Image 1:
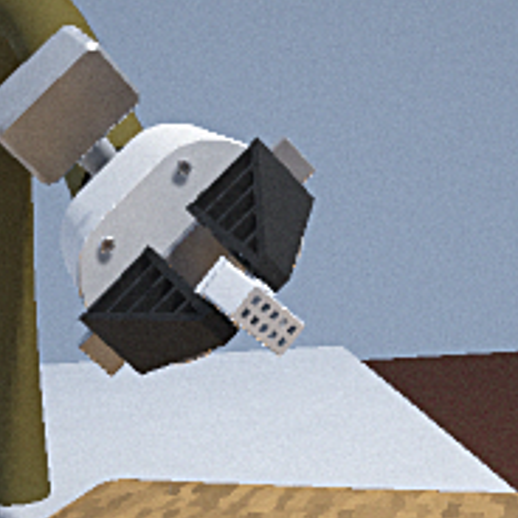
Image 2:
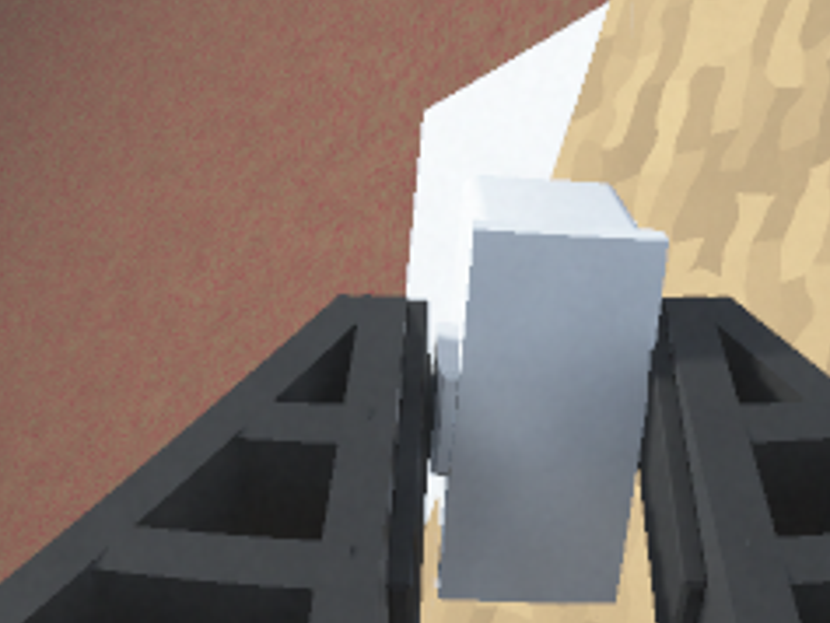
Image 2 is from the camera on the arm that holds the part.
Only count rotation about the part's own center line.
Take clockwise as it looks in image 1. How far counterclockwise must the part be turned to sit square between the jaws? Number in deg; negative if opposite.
-4.6
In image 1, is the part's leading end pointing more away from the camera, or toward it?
toward
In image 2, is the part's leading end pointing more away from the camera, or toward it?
away
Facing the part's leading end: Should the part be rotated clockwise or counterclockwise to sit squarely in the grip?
clockwise
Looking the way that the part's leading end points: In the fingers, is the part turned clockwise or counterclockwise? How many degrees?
clockwise, 4.6°
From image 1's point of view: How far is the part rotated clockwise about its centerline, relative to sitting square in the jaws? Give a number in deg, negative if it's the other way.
-4.6
